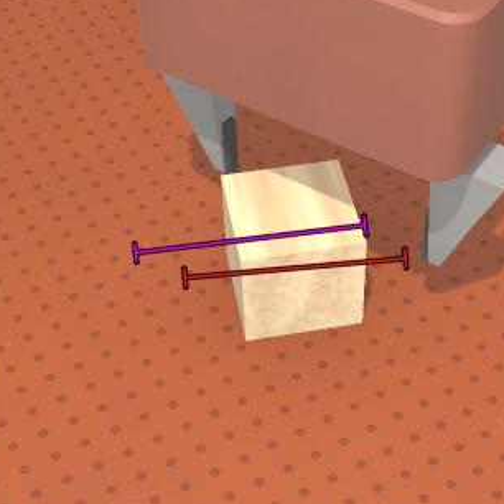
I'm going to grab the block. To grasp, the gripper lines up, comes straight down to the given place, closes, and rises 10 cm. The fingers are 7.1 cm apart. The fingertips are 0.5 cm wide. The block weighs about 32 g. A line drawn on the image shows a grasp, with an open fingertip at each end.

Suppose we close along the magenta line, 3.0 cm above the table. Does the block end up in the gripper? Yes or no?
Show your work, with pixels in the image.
Open fingertips: (135, 252) and (365, 225)
Way in: clear.
The fingers overlap it by 0.7 cm from their tips.
Width at the pads: 3.7 cm
Once gripped, the pads press on it head-on.
Weight: about 32 g
Center of mass: (292, 249), 0.5 cm horizontally from the middle of where it's gripped
The pads can hold that.
Answer: Yes
